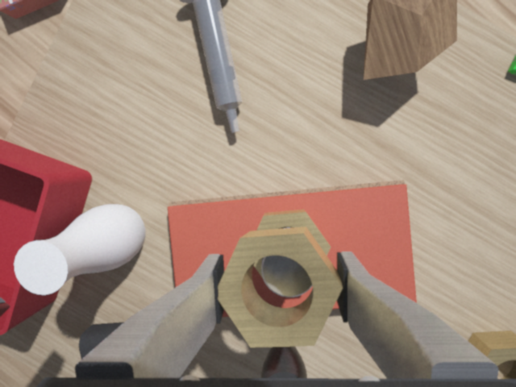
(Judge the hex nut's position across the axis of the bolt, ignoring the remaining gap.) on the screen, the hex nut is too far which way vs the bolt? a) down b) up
a

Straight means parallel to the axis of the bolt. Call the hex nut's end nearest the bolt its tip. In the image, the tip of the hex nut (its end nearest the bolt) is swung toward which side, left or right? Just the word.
right

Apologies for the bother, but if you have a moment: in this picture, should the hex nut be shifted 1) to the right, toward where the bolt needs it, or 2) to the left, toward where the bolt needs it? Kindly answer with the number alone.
1

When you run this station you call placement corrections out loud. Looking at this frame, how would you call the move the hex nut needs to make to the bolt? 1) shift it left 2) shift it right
2

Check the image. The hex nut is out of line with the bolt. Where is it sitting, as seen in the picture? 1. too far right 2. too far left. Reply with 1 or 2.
2
